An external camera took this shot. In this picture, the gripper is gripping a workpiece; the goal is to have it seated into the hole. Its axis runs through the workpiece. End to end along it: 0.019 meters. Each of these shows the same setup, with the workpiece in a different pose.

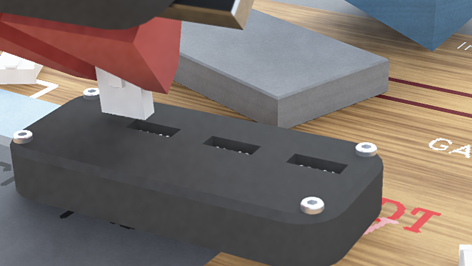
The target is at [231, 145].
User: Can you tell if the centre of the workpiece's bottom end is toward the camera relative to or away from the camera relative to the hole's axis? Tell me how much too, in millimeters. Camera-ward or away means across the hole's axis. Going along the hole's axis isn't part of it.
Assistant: Away, 17.8 mm
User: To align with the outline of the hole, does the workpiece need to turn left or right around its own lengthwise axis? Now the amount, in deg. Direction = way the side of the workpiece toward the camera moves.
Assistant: Left, 1 degree
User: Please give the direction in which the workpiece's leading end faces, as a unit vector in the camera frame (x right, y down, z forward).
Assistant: [0.09, 0.86, 0.51]

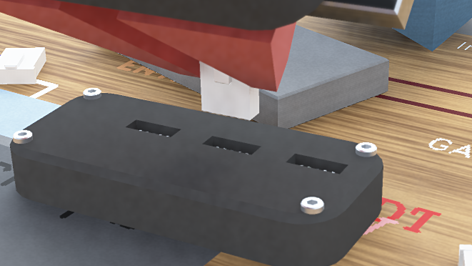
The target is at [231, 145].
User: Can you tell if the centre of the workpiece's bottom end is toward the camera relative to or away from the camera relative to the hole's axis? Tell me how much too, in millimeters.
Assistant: 0.0 mm
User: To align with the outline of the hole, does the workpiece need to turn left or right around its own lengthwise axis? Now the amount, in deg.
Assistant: 0 degrees
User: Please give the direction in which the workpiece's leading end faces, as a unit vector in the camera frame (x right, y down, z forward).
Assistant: [0.05, 0.89, 0.46]

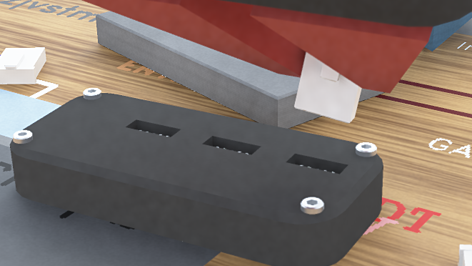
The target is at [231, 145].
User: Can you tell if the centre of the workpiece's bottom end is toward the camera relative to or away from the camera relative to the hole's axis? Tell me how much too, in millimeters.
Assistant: Toward, 10.5 mm
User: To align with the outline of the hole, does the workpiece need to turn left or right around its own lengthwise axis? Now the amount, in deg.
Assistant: Left, 8 degrees
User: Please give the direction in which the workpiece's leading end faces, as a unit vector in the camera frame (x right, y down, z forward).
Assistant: [-0.17, 0.91, 0.38]

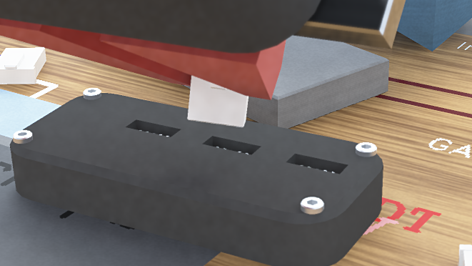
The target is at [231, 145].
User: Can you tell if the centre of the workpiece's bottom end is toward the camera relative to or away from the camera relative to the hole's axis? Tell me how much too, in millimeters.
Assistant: Toward, 6.2 mm
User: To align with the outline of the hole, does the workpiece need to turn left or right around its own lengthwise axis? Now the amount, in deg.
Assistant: Left, 21 degrees
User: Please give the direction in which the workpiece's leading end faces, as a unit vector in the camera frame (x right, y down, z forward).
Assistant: [-0.09, 0.93, 0.36]

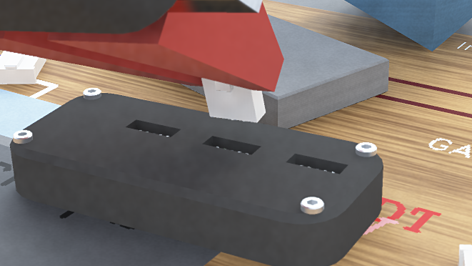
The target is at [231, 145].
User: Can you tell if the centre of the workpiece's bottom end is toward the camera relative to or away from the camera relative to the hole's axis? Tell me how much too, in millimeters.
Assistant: Away, 3.4 mm
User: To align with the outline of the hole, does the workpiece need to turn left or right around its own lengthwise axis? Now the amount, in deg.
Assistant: 0 degrees
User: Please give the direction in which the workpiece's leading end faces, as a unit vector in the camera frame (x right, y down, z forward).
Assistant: [0.20, 0.82, 0.54]

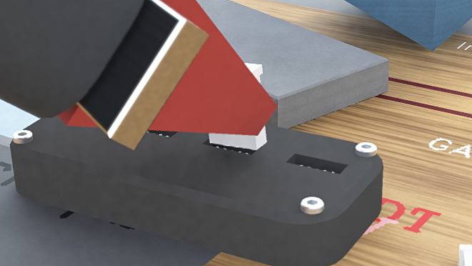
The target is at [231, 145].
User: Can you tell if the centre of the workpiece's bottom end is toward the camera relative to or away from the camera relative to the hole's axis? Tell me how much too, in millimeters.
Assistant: Toward, 4.3 mm
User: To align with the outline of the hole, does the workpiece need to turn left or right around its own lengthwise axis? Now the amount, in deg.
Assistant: Right, 3 degrees
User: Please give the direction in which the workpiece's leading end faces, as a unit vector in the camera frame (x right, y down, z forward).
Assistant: [0.13, 0.90, 0.42]

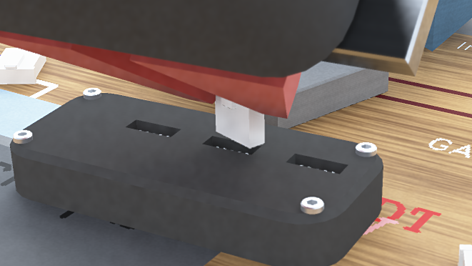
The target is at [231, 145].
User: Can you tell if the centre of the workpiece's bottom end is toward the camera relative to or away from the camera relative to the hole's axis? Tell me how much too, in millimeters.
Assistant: Toward, 1.3 mm
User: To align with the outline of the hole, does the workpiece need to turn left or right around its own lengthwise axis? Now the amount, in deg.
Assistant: Right, 24 degrees
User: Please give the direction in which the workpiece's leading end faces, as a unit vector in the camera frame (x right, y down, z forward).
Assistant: [0.04, 0.90, 0.43]

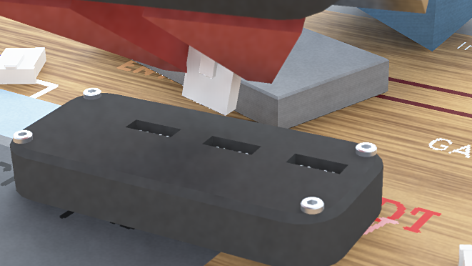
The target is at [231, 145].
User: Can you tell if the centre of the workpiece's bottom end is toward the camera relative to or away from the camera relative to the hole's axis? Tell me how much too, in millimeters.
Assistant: Away, 9.3 mm
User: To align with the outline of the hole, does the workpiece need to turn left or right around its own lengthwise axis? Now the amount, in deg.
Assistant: Right, 3 degrees
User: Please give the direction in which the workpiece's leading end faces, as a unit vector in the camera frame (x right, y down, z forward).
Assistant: [-0.13, 0.83, 0.54]
